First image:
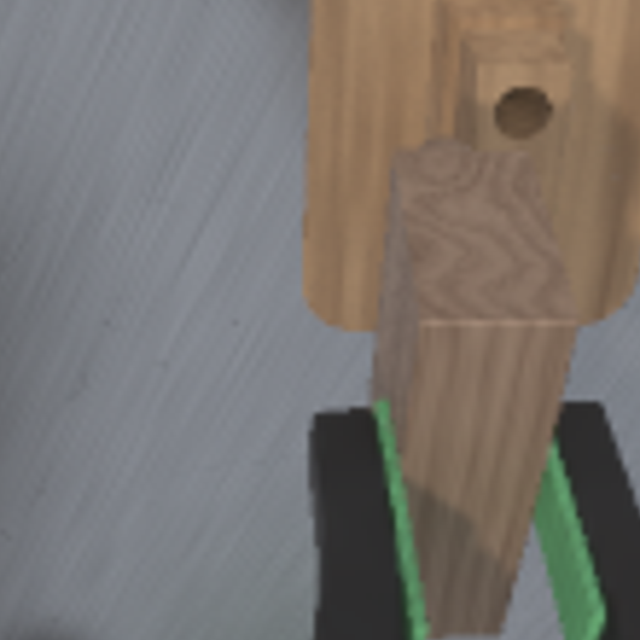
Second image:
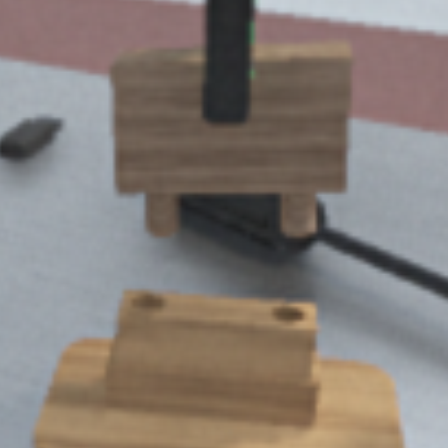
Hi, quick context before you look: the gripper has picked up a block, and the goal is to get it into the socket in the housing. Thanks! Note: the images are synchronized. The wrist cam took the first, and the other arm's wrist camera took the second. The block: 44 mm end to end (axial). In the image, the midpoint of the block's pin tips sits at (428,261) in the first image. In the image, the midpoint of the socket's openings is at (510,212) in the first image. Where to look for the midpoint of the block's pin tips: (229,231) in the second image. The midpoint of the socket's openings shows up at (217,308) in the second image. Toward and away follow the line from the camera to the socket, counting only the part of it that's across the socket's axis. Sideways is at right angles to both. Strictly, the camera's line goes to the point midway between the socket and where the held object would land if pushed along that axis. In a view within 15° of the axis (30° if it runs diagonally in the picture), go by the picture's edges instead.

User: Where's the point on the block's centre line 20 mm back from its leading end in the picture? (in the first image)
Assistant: (445,360)

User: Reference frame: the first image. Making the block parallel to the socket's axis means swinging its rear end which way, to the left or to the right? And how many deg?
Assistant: 3 degrees right

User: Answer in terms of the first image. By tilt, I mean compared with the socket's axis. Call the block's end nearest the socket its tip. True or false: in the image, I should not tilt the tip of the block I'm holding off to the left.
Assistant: False

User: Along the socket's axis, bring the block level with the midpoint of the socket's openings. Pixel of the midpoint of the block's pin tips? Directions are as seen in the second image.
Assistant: (224,283)

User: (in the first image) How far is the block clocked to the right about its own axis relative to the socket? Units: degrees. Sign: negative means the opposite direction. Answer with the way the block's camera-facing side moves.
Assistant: 0

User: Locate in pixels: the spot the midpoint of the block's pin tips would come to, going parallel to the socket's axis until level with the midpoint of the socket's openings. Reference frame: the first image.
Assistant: (414,207)

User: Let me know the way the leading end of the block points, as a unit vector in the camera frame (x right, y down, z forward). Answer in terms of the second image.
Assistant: [0.08, 0.90, 0.44]

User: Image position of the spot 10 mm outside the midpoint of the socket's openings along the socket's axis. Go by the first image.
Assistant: (524,249)

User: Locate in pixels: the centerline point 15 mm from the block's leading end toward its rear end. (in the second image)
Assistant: (229,173)

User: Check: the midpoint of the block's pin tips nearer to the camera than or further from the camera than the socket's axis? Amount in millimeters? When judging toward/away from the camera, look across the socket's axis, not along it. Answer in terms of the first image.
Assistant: 6 mm nearer

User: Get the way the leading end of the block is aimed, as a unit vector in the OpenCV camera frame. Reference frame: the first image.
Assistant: [0.05, -0.57, 0.82]

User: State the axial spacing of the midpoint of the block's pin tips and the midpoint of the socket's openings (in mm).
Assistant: 14

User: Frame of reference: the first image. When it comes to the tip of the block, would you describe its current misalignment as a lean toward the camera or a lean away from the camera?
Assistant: Toward

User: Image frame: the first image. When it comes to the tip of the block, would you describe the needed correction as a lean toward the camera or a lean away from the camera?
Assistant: Away

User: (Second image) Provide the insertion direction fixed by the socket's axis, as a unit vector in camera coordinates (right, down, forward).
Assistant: [0.01, 0.88, 0.48]

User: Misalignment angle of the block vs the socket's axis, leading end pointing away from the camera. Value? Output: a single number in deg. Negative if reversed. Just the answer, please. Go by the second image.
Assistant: -2
